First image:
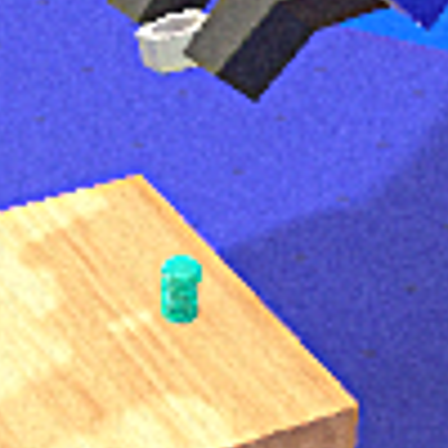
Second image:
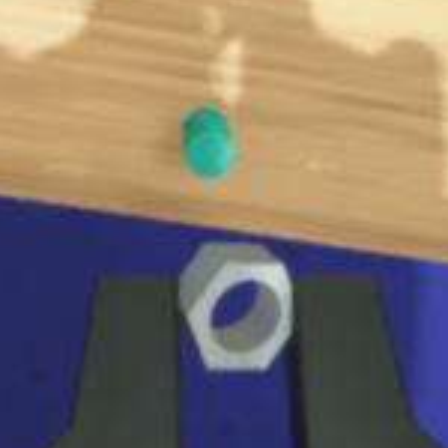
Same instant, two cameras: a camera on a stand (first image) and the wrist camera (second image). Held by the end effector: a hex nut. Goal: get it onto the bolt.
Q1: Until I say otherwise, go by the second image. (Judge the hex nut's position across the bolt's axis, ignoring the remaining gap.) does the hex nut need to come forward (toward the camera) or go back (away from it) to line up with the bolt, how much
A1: back, 2.7 mm
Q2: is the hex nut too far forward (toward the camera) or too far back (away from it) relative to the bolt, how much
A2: too far forward, 2.7 mm
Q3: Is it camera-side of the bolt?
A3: Yes.
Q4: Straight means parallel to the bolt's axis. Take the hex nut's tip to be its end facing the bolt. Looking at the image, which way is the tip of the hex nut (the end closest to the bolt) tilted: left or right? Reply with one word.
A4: left
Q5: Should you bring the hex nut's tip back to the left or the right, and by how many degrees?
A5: The right, 18°
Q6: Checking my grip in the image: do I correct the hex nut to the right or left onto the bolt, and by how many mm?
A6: Right, 1.1 mm
